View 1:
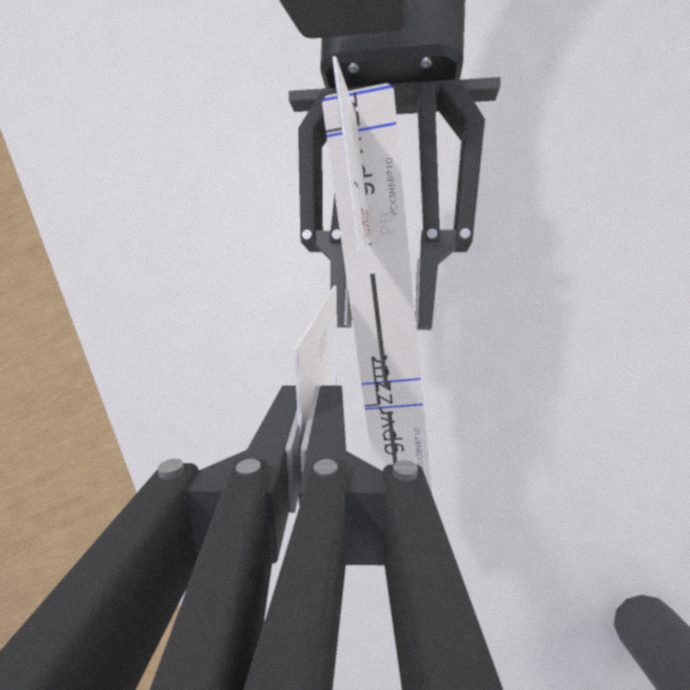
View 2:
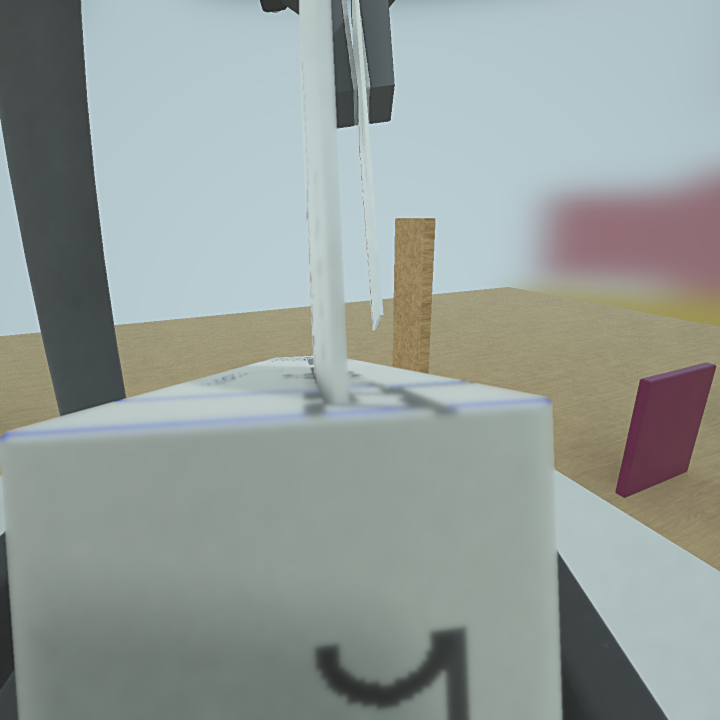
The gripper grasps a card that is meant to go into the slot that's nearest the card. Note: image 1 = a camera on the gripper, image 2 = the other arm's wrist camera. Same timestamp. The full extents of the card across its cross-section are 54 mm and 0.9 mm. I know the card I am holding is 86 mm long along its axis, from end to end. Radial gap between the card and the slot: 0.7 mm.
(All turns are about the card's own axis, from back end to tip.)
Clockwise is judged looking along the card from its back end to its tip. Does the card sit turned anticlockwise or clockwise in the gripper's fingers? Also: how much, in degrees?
0 degrees
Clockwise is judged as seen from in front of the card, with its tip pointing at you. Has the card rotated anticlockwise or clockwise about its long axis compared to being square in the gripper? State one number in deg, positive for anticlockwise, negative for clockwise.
0
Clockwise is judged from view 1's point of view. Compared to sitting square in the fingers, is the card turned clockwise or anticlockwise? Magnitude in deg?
0 degrees
